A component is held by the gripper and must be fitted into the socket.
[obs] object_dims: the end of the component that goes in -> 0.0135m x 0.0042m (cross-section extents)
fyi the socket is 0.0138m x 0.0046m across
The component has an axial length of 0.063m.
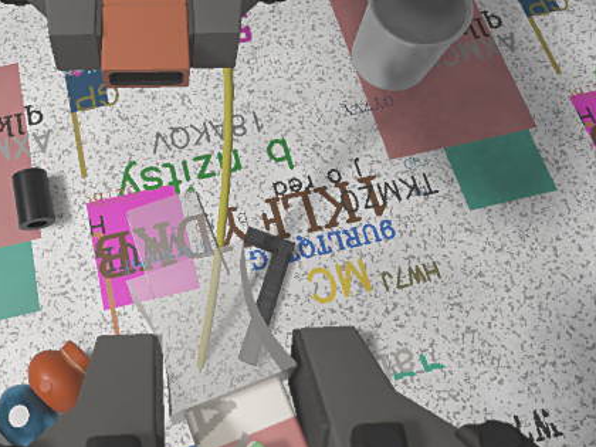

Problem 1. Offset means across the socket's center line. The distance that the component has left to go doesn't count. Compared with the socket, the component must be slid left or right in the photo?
Left
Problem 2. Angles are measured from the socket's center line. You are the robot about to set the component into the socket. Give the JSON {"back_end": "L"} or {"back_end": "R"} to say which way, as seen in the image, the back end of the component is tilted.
{"back_end": "R"}
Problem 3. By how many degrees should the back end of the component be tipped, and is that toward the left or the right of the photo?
17.2°, toward the left.
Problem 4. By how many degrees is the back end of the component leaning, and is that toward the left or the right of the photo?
17.2°, toward the right.
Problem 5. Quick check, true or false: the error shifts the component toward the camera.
True
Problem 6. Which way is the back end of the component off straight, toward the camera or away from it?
Toward the camera, by 10.3°.
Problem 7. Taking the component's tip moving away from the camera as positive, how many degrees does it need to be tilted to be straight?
-10.3°
